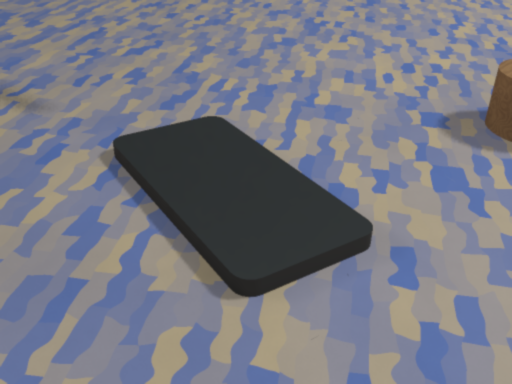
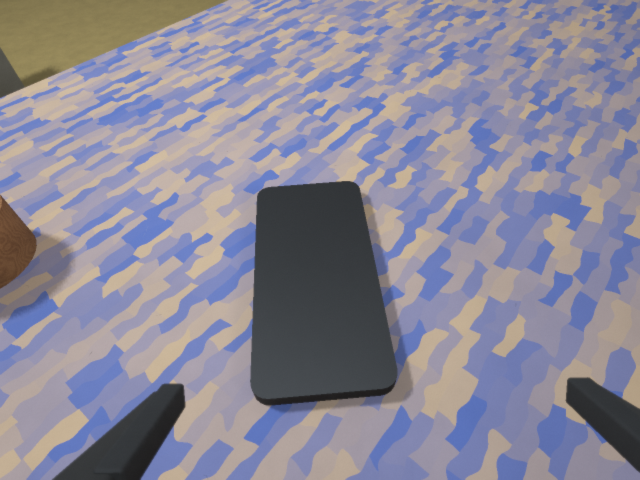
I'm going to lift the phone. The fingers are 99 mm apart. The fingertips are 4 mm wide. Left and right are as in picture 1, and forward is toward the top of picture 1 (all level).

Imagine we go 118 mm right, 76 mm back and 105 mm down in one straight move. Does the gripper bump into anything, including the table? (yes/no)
yes
